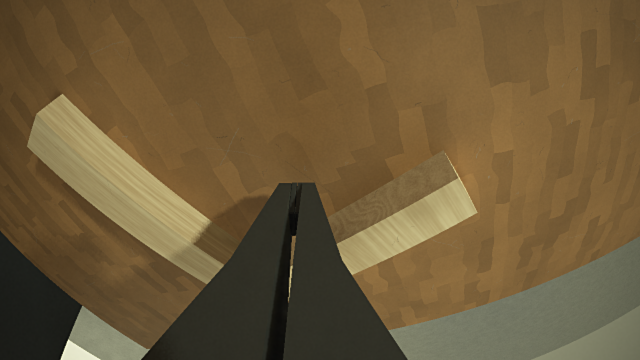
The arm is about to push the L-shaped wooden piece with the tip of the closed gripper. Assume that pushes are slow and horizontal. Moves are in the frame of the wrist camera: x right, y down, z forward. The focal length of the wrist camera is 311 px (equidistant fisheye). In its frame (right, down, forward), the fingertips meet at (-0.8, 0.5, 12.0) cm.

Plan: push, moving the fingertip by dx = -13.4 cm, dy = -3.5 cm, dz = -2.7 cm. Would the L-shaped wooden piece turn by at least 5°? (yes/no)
yes

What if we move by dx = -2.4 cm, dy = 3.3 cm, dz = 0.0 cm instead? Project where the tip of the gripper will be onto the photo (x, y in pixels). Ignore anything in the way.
(240, 274)
